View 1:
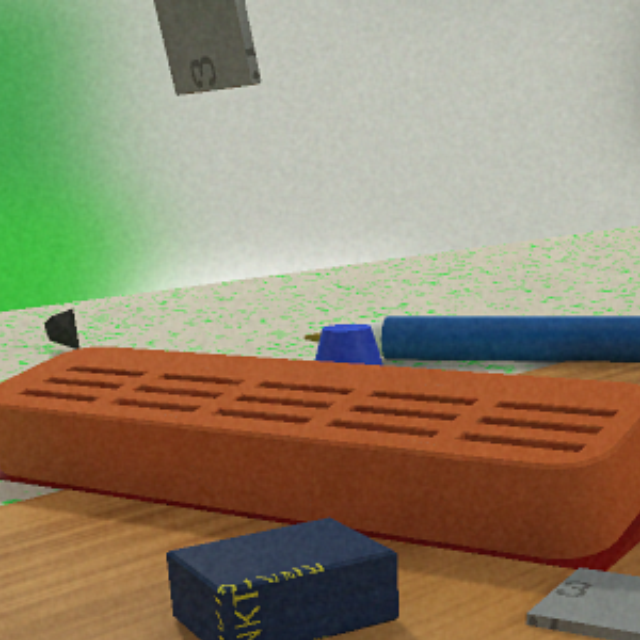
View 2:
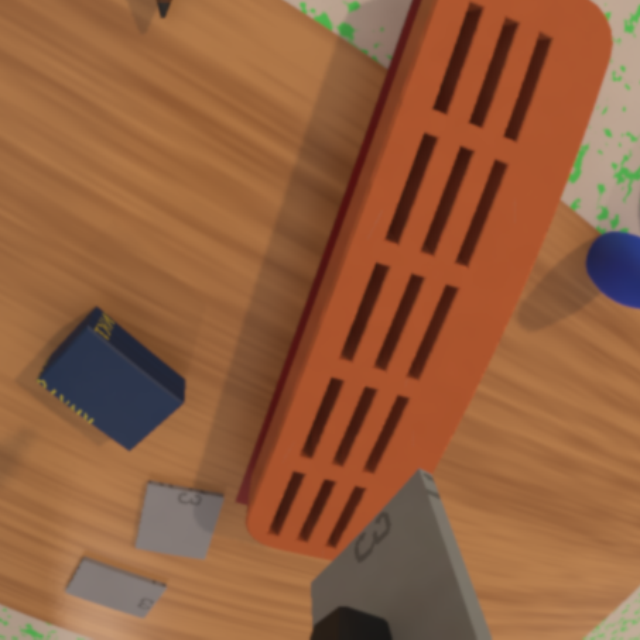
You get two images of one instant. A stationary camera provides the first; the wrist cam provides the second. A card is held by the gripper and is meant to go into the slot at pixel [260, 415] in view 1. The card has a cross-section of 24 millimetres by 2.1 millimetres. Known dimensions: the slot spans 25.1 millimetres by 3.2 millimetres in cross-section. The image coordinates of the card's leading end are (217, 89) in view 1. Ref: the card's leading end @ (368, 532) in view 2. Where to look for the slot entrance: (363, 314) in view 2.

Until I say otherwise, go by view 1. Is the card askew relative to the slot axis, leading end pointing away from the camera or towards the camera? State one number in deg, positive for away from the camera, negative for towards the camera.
-2

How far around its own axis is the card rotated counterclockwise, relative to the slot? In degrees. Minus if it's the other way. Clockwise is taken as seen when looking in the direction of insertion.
-16

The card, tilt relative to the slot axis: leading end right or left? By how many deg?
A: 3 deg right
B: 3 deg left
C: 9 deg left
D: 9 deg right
A

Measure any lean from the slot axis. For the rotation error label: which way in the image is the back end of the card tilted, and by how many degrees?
Left, 3°

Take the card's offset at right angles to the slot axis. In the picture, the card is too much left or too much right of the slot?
Too much right

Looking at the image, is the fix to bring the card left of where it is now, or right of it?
The fix is to bring it left.

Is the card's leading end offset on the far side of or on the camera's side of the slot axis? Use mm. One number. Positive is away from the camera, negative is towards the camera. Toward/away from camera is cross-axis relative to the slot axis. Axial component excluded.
-6.0

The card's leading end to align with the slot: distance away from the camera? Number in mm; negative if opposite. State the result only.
6.0
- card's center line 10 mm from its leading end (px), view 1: (203, 28)
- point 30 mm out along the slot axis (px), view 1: (235, 275)
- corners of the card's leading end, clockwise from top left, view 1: (176, 95), (185, 93), (261, 83), (252, 85)
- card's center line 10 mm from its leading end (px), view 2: (377, 585)
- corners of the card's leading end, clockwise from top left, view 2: (418, 467), (431, 473), (323, 586), (310, 581)
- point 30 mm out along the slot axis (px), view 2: (378, 377)
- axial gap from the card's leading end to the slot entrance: 64.7 mm
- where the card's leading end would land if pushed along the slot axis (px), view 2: (342, 333)
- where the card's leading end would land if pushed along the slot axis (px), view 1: (275, 423)

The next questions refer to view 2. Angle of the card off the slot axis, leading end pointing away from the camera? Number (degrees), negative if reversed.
3

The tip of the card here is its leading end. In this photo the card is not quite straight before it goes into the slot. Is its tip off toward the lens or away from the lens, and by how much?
Away from the lens, 3°
